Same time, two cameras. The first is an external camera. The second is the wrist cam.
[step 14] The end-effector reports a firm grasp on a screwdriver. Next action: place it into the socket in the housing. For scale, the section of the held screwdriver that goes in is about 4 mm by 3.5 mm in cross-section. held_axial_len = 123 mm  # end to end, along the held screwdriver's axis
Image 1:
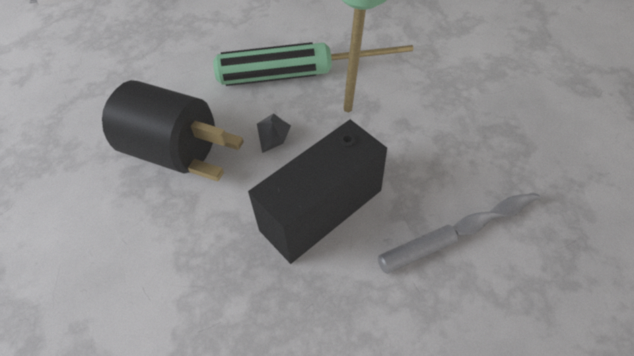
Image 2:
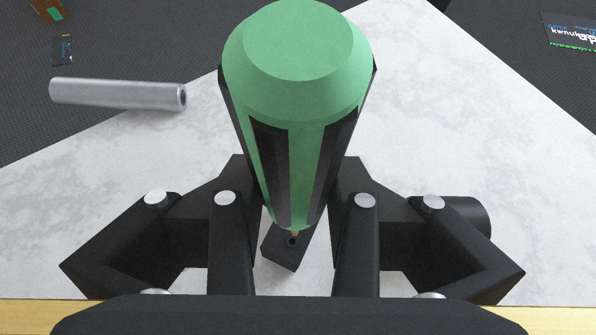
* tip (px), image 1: (347, 109)
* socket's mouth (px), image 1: (347, 138)
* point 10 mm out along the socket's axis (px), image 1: (347, 124)
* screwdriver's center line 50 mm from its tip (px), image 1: (360, 4)
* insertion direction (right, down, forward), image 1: [0.03, 0.58, 0.82]
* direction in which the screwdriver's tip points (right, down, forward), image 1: [-0.03, 0.59, 0.81]
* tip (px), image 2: (294, 232)
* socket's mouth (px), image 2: (292, 241)
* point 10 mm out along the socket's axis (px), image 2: (293, 237)
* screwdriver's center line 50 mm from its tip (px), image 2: (294, 206)
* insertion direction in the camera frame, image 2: [-0.07, 0.42, 0.90]
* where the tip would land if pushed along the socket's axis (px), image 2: (292, 240)
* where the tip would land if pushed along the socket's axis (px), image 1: (346, 140)
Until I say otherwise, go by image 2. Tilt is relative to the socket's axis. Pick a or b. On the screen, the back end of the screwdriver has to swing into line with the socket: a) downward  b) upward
b
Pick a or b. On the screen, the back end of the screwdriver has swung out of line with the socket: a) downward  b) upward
a
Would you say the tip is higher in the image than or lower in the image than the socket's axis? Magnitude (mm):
higher, 1 mm
